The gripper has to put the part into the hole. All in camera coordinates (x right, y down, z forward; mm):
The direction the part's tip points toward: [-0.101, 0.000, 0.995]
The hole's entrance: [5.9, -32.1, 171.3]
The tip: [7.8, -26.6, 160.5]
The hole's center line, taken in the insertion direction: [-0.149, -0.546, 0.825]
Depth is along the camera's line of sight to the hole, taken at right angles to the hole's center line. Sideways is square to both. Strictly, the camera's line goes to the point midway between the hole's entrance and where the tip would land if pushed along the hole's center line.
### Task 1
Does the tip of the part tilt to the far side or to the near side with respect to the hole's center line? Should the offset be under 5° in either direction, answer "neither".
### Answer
far side
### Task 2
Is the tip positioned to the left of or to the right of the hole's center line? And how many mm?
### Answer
right, 0.7 mm
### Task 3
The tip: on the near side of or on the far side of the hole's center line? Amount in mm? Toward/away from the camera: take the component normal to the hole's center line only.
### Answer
near side, 1.2 mm
